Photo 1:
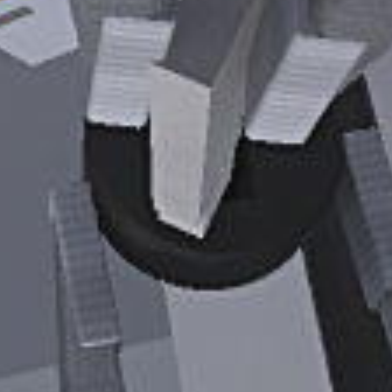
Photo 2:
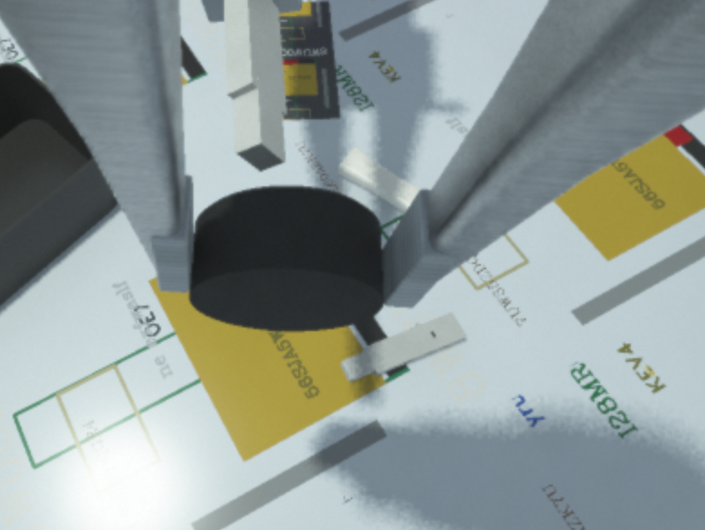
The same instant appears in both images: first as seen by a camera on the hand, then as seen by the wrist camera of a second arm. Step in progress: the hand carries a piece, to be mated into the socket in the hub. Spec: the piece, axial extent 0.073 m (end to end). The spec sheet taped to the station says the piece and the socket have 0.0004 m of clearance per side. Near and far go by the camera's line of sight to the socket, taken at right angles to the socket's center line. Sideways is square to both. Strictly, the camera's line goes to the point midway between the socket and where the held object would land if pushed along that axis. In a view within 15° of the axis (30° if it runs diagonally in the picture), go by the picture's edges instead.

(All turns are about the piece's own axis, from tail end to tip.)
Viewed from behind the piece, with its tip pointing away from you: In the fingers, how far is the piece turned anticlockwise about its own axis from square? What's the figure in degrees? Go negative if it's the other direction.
-20
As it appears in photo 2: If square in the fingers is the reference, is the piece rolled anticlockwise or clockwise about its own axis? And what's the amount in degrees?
Anticlockwise, 20°
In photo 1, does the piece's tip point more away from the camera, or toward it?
Away
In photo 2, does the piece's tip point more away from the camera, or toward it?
Toward
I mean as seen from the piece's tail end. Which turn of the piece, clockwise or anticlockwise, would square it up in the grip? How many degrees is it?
Anticlockwise, 20°
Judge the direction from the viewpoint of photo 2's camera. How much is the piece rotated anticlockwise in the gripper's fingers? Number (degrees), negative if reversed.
+20
